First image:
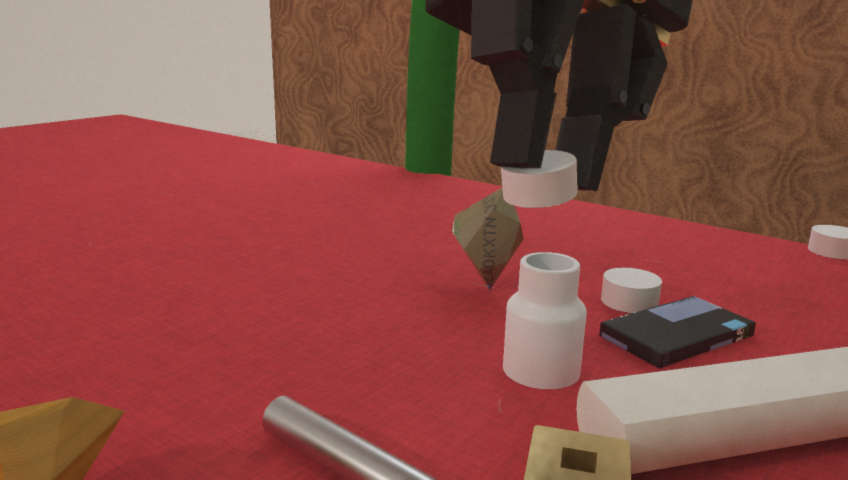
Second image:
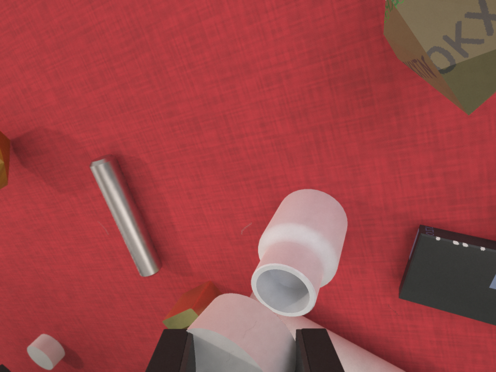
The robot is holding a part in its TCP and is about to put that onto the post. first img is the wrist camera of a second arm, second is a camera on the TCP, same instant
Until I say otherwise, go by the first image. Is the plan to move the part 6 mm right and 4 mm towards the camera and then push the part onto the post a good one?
No. Swing the part's back end 7 degrees right and 6 degrees away from the camera, pivoting on its leading end. Then make that move, and slide it straight on.
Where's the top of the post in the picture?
[550, 261]
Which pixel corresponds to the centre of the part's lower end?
[540, 194]
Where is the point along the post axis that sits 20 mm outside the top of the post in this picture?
[554, 210]
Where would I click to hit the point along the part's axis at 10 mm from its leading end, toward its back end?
[538, 169]
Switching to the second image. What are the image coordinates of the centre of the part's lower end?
[251, 335]
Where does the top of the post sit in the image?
[282, 291]
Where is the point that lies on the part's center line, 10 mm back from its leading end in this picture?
[230, 365]
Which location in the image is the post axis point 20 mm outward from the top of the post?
[262, 340]
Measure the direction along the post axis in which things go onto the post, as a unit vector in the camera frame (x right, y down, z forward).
[0.36, -0.44, 0.82]
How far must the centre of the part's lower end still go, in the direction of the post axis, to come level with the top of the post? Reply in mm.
25 mm
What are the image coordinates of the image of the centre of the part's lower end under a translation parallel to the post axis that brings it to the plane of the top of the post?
[278, 275]
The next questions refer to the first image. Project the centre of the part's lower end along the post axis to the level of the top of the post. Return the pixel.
[535, 257]
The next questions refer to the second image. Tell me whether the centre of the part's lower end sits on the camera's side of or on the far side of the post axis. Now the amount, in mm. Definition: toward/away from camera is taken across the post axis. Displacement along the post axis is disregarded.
Camera's side, 6 mm
